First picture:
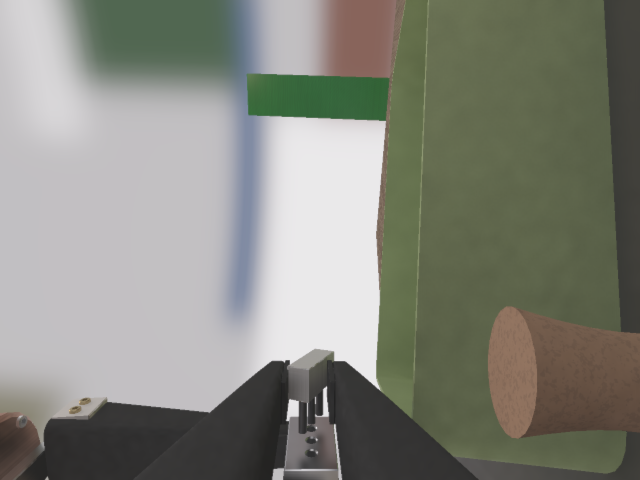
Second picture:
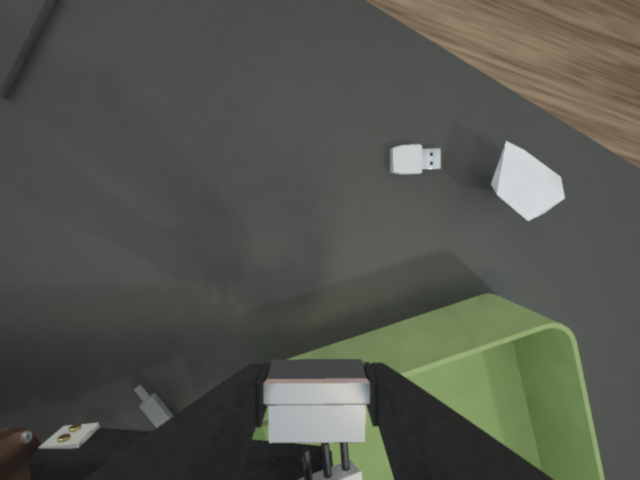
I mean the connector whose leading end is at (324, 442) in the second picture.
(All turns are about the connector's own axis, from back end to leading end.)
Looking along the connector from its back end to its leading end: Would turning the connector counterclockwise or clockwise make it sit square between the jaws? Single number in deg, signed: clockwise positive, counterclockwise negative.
-24.7
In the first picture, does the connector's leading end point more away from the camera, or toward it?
away
